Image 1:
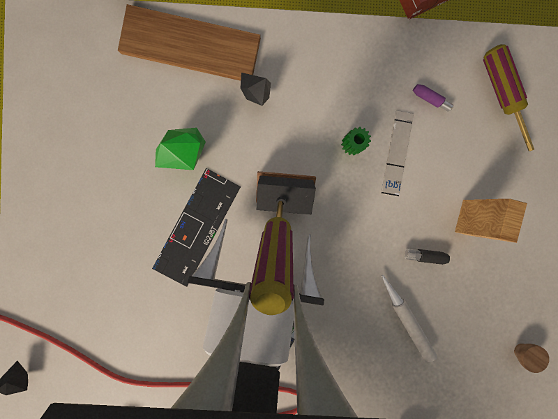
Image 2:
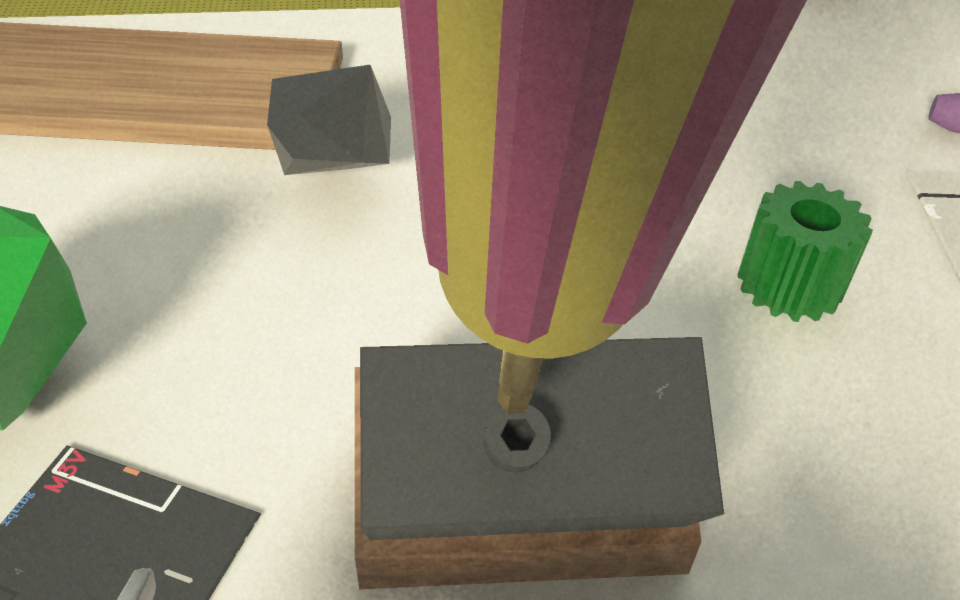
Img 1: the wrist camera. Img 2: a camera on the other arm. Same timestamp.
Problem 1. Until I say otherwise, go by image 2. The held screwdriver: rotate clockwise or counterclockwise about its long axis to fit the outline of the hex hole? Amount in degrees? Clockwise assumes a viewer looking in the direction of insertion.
clockwise, 2°
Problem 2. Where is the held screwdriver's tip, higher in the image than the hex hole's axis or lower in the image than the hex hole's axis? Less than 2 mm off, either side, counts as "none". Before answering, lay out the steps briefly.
Tip at (514,399), hex hole at (518,434)
Gap along the axis ≈ 7.0 mm
Pushed straight in, it lands at (510,409)
Its miss has a component of 25.1 px toward the top of the picture
Scale that way ≈ 6.34 px/mm
Offset = 25.1 / 6.34 = 4.0 mm
So: higher
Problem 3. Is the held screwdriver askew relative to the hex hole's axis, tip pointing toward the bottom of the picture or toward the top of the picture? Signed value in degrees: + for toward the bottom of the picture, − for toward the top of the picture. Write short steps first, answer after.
Tip at (514,399)
50 mm back along its center line: (540,265)
If it were straight, that would be at (558,289)
The difference has a component of 23.5 px toward the top of the picture
At about 9.6 px/mm, that's 23.5 / 9.6 = 2.4 mm
Its back end leans asin(2.4 / 50) = 3° that way, so its tip points toward the bottom of the picture
So: 3
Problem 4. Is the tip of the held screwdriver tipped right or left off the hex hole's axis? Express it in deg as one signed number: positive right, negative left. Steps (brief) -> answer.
Tip at (514,399)
50 mm back along its center line: (540,265)
If it were straight, that would be at (558,289)
The difference has a component of 17.8 px left
At about 10.16 px/mm, that's 17.8 / 10.16 = 1.8 mm
Its back end leans asin(1.8 / 50) = 2° that way, so its tip points right
So: 2
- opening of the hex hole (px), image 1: (281,203)
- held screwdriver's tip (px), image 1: (280,203)
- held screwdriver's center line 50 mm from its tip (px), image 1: (278,227)
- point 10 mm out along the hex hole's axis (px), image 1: (281,208)
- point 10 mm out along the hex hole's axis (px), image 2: (524,422)
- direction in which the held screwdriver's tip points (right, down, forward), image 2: [-0.02, 0.36, 0.93]
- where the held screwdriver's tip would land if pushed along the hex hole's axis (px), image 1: (280,199)
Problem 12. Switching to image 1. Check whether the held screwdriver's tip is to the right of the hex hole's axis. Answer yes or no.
no
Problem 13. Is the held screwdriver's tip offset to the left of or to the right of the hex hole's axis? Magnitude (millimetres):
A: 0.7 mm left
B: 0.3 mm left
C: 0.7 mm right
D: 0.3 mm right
A
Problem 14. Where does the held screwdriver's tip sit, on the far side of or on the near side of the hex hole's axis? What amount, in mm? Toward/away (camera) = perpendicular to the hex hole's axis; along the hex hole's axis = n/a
near side, 4.1 mm
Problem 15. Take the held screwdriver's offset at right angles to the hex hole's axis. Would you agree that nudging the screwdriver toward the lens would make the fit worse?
Yes
